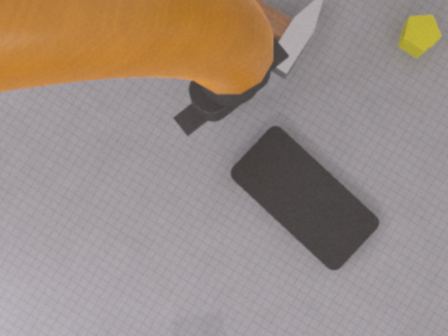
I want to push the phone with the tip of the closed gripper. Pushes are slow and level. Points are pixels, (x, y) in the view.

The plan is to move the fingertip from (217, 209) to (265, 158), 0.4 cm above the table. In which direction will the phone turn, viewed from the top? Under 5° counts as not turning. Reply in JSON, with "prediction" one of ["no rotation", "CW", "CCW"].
{"prediction": "CW"}
